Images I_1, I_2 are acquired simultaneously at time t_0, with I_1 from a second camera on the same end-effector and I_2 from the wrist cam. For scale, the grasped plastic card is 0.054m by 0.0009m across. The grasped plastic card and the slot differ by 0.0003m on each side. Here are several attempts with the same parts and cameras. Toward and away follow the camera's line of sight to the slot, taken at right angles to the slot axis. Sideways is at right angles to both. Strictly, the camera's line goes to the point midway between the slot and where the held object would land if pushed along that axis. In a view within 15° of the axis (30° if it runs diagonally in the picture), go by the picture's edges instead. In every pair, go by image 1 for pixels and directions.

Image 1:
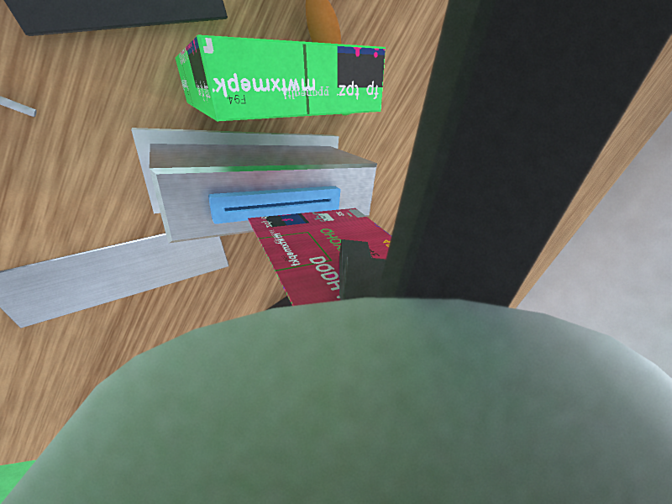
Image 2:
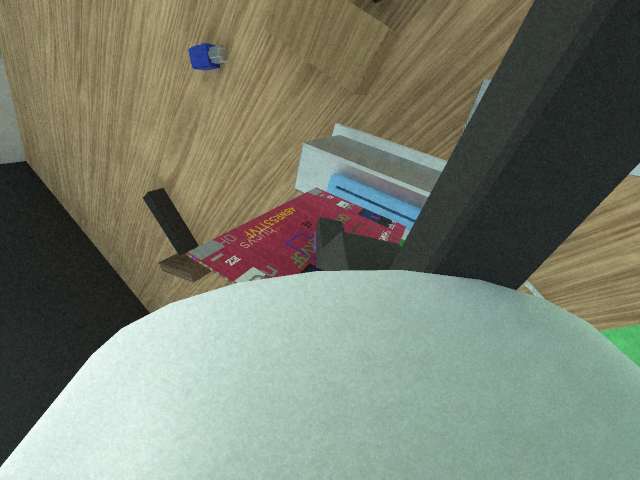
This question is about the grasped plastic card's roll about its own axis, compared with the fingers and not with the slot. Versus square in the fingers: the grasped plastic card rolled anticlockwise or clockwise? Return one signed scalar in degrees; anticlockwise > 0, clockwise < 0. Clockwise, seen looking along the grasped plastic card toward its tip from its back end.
0

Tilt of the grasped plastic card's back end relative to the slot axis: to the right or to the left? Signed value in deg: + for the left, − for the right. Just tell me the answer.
3

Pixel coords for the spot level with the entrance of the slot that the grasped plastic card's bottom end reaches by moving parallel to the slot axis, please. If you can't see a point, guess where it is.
(296, 204)

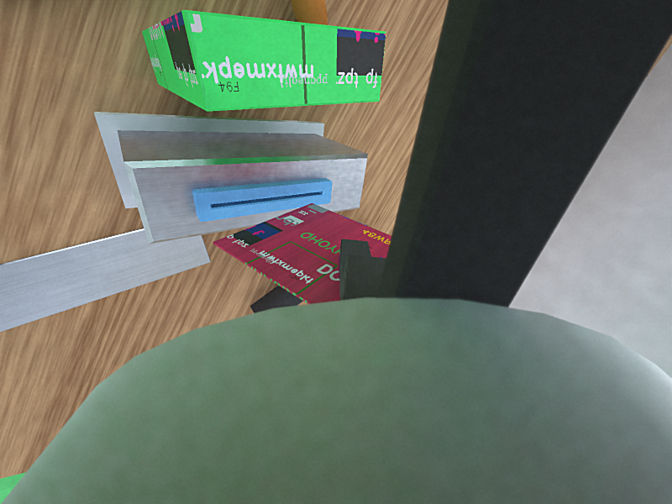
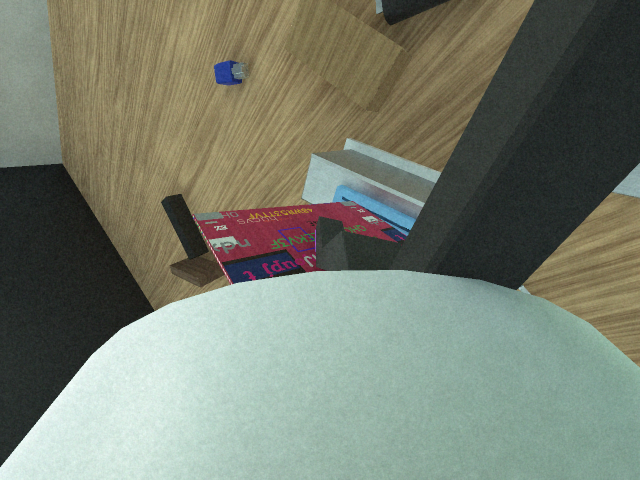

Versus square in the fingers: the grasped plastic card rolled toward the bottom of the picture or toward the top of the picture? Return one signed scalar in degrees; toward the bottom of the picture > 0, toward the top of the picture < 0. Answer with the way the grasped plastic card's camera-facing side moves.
2

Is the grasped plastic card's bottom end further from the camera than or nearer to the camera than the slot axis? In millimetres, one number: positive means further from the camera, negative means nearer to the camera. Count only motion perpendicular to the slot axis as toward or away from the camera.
-2

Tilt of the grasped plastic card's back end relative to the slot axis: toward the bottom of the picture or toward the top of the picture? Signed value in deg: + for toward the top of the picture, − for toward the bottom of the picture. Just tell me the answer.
13

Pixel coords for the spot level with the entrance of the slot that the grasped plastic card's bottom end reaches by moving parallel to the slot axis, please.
(258, 208)

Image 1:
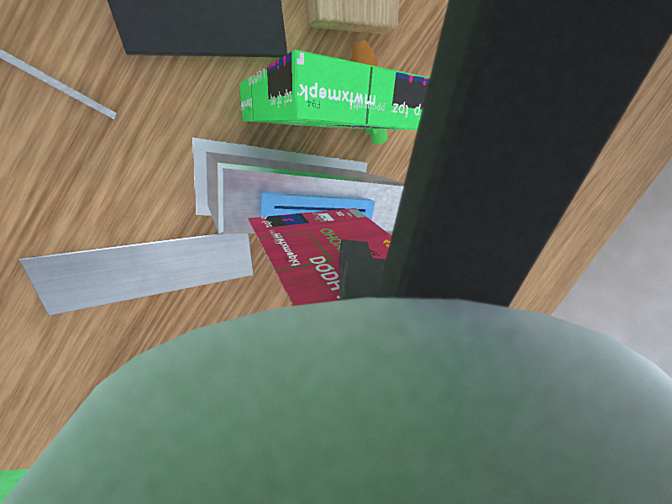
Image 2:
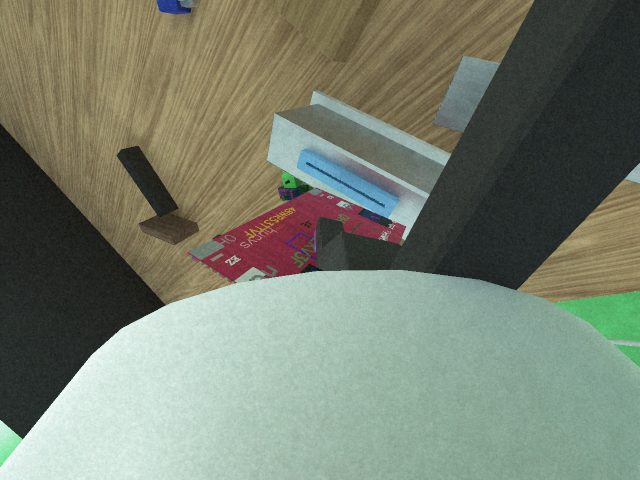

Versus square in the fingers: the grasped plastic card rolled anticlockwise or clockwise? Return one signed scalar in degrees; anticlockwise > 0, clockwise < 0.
0

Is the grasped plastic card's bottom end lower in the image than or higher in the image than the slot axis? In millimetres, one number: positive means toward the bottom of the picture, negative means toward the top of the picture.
-3

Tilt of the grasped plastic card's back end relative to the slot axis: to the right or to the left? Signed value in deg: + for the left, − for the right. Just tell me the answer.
1

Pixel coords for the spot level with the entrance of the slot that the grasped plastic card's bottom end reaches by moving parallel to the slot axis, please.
(297, 206)

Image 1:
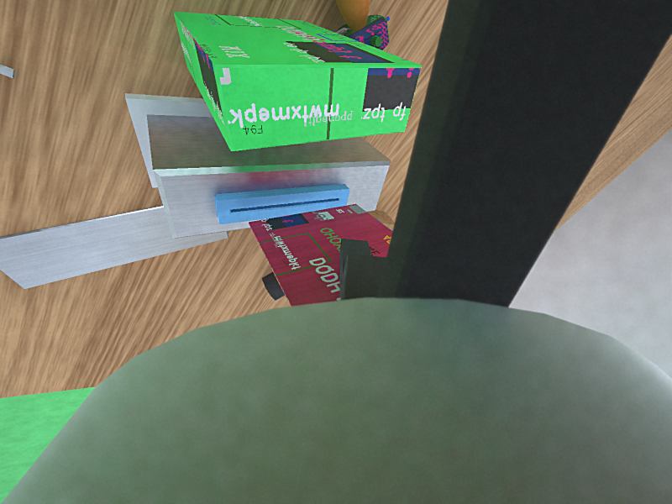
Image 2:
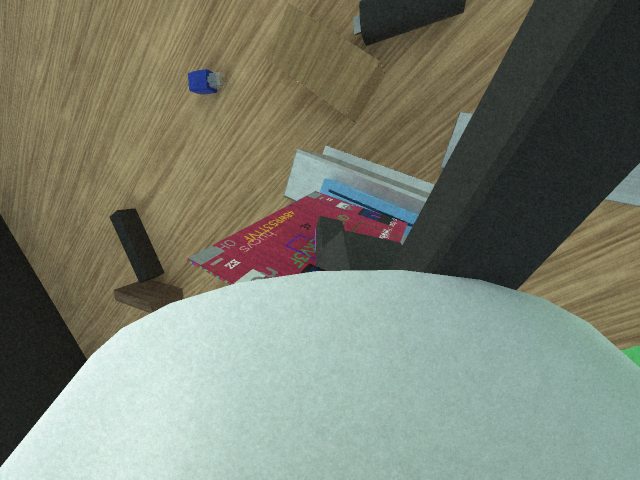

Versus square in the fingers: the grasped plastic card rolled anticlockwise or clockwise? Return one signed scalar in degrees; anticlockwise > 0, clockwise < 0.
4

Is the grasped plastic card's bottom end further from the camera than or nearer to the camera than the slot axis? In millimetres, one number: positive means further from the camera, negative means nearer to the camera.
3

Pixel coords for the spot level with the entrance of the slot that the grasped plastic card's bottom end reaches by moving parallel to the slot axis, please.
(300, 203)

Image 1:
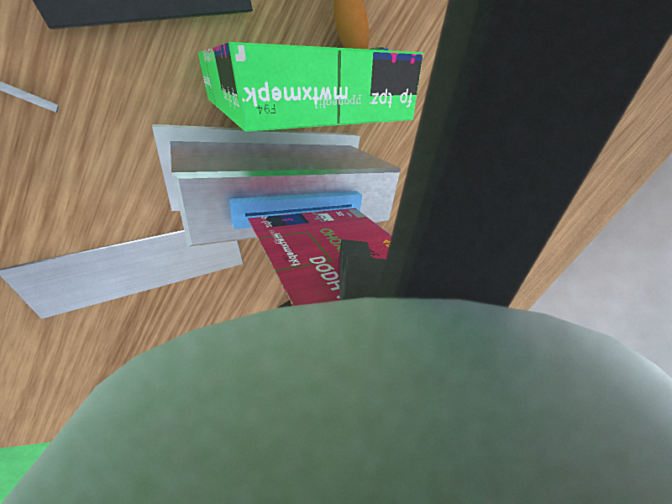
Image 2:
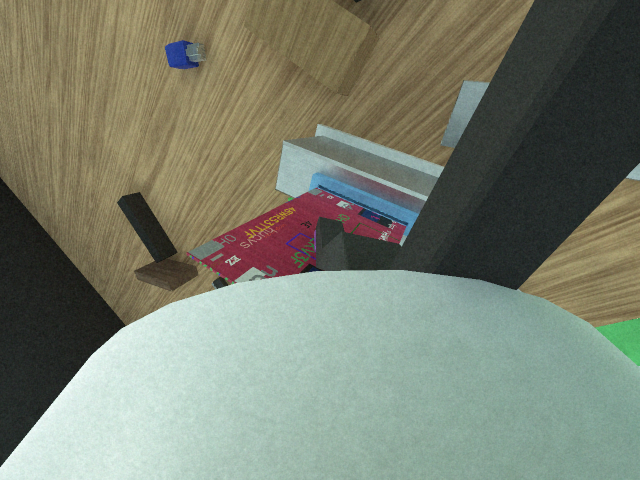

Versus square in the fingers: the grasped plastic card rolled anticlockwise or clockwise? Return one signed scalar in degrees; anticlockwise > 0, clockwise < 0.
0

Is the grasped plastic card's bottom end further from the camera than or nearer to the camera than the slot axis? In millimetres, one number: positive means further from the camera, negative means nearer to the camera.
0

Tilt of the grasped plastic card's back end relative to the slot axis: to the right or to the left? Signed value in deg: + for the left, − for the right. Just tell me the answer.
0

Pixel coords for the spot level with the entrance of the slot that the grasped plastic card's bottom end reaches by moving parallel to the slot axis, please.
(303, 210)

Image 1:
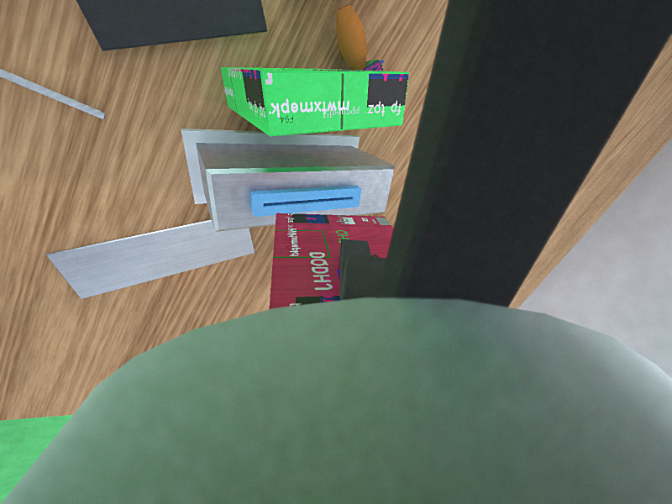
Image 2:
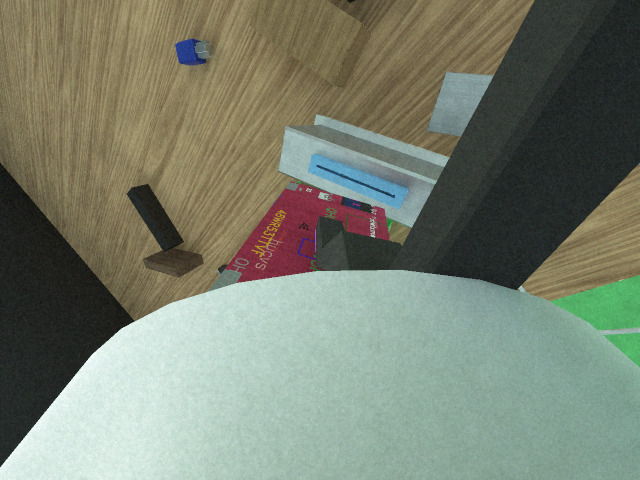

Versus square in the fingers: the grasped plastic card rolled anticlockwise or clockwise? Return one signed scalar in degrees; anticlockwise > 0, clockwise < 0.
0

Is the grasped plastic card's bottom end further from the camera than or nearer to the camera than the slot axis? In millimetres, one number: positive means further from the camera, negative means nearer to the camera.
-2

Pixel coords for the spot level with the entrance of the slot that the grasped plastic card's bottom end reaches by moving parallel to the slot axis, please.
(311, 196)
